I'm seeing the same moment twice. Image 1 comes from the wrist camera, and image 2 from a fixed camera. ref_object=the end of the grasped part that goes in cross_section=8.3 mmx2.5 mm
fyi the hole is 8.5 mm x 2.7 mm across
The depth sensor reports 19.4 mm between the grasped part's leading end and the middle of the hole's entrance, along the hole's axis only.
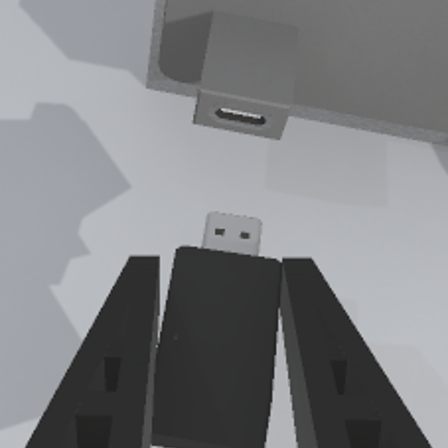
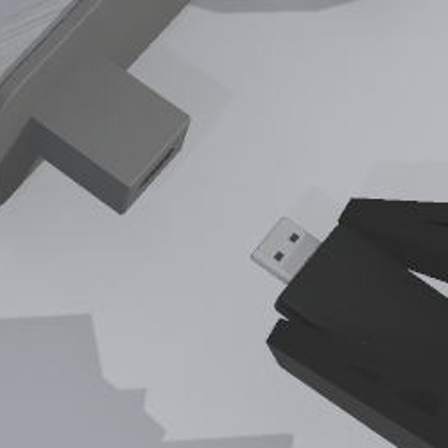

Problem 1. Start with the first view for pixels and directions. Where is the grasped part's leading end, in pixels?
[234, 218]
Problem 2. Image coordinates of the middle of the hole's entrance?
[240, 116]
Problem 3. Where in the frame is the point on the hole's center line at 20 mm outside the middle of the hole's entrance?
[226, 221]
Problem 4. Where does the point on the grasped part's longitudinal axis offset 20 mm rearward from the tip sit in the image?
[216, 348]
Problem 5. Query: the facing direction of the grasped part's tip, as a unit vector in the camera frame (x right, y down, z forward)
[0.16, -0.75, 0.64]
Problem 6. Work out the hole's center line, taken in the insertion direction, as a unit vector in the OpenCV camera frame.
[0.16, -0.75, 0.64]
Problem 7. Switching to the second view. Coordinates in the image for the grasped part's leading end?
[266, 236]
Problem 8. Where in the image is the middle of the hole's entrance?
[157, 167]
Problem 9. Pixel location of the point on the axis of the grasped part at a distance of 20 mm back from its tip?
[379, 318]
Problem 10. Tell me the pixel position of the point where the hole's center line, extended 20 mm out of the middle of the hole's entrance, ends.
[265, 245]
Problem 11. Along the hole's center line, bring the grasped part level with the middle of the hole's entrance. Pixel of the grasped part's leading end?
[161, 162]
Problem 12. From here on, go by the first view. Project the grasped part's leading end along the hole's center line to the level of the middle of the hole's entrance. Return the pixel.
[247, 117]
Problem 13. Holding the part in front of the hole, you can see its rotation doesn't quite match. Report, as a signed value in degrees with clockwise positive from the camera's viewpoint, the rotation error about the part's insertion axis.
-6 degrees
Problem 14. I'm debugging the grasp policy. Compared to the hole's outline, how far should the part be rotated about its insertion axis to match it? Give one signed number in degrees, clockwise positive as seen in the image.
6°
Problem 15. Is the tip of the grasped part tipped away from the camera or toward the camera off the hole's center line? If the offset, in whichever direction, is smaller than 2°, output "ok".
ok
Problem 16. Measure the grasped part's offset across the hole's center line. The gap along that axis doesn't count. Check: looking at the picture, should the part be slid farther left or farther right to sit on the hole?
Farther left
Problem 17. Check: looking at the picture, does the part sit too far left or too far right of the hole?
Too far right
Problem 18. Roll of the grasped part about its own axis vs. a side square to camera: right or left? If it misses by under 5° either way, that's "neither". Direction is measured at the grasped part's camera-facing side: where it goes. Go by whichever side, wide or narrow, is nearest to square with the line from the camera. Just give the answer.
neither
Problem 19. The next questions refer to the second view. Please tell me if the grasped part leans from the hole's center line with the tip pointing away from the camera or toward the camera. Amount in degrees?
0°
